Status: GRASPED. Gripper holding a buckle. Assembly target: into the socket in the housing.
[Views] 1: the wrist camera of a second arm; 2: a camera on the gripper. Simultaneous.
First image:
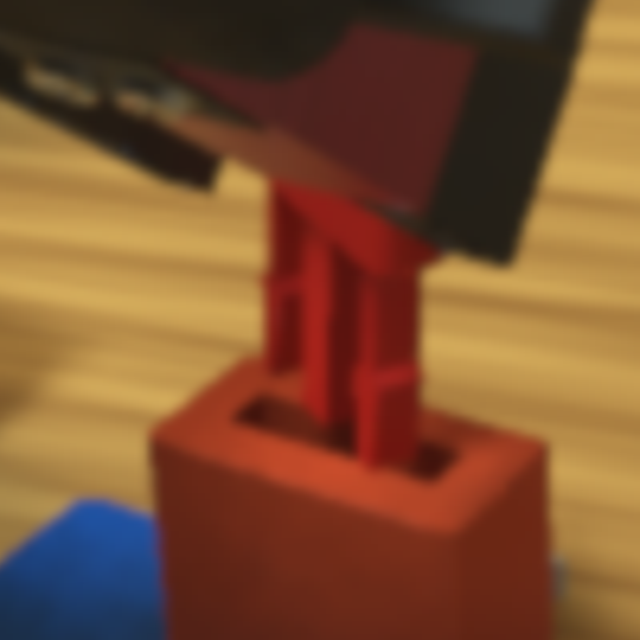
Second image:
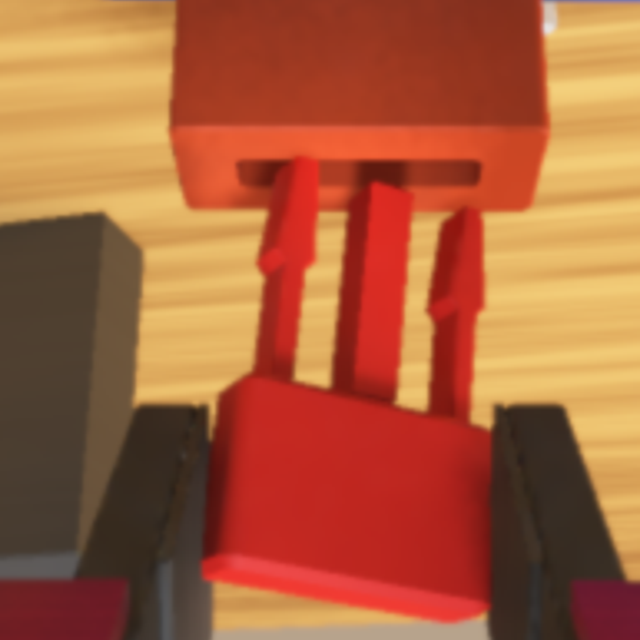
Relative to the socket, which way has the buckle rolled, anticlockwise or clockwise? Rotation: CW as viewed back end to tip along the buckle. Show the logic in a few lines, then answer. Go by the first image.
Across its tip, its midline runs from [313, 418] to [362, 403]
Matched to the socket, that would run from [322, 424] to [353, 398]
So it's rolled about 27° clockwise
=> clockwise
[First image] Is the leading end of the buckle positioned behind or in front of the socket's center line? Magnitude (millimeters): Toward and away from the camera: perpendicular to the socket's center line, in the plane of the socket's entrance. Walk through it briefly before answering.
The first image: tip at [338, 411], socket at [344, 436]
The second image: tip at [381, 193], socket at [359, 173]
Let g be the gap along the axis, d the offset away from the first image's camera, and s the offset to the right in the first image
s ≈ -0.5 mm
In the first image it looks 2.7 mm out along the axis: 0.85 g + 0.53 d = 2.7
In the second image it looks 2.3 mm across the axis (right is positive): 0.57 d - 0.82 s = 2.3
Solving: g = 1.1 mm, d = 3.3 mm
=> behind, 3.3 mm
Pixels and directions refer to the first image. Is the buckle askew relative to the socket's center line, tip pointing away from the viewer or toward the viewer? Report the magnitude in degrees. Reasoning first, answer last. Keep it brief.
Tip at [338, 411]
20 mm back along its center line: [341, 245]
If it were straight, that would be at [327, 241]
The difference has a component of 4.4 px toward the viewer
At about 4.67 px/mm, that's 4.4 / 4.67 = 0.9 mm
Its back end leans asin(0.9 / 20) = 3° that way, so its tip points away from the viewer
=> away, 3 deg
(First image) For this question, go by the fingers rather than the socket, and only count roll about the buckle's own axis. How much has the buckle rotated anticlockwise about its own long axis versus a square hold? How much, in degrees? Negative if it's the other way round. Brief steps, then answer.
Across its tip, its midline runs from [313, 418] to [362, 403]
Square in the fingers, that would run from [322, 424] to [353, 398]
So it's rolled about 27° clockwise
=> -27
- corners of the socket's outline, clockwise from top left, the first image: [224, 420], [261, 391], [469, 453], [434, 485]
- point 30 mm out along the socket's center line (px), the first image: [327, 176]
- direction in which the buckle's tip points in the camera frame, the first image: [0.01, 0.86, 0.51]
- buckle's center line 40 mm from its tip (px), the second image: [347, 571]
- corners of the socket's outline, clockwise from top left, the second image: [234, 158], [483, 159], [478, 188], [239, 187]
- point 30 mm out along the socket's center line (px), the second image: [358, 451]
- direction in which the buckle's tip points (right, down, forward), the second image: [0.08, -0.90, 0.43]
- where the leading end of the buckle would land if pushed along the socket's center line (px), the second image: [380, 184]
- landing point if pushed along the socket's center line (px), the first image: [338, 419]
